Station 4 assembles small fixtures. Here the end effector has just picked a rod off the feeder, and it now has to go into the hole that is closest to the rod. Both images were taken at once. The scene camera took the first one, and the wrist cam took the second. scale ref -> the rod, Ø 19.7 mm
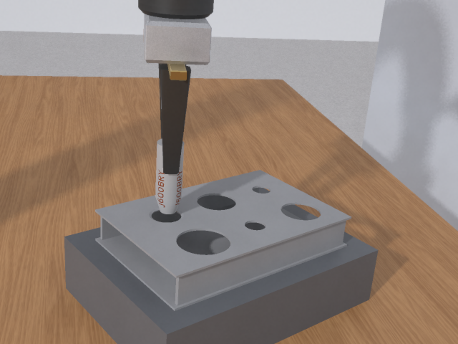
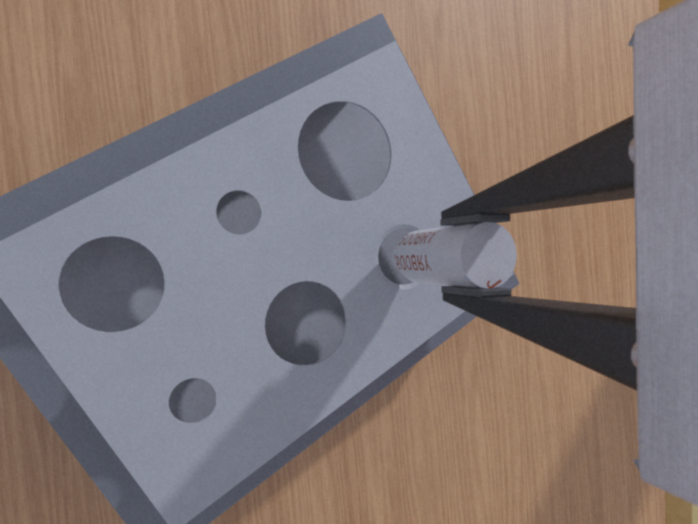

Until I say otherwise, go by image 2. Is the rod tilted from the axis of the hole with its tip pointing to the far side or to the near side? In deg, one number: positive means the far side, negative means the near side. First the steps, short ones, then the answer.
If it were straight, the rod would be seen about 27° from end-on
It's seen about 27° from end-on
Its back end leans 27 - 27 = 0°
Final answer: 0
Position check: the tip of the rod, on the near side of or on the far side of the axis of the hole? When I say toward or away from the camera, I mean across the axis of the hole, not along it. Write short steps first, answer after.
Image 2: tip at (406, 256), hole at (404, 256)
Image 1: tip at (168, 210), hole at (166, 214)
Let g be the gap along the axis, d the offset away from image 2's camera, and s the offset downward in image 2
s ≈ 0.1 mm
In image 2 it looks 0.5 mm out along the axis: 0.45 g + 0.9 d = 0.5
In image 1 it looks 3.1 mm out along the axis: 0.9 g - 0.03 d + 0.44 s = 3.1
Solving: g = 3.4 mm, d = -1.1 mm
Final answer: Near side
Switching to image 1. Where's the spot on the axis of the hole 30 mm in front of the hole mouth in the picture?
(167, 178)
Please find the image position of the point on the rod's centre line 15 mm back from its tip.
(168, 192)
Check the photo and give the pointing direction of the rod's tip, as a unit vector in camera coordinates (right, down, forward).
[-0.07, 0.92, 0.38]
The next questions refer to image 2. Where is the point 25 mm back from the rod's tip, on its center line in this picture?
(438, 256)
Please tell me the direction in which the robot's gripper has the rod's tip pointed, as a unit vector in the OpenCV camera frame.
[-0.36, 0.01, 0.93]
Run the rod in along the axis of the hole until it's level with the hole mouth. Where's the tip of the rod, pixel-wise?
(402, 256)
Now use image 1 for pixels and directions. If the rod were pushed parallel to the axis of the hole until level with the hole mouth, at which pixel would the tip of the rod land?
(167, 214)
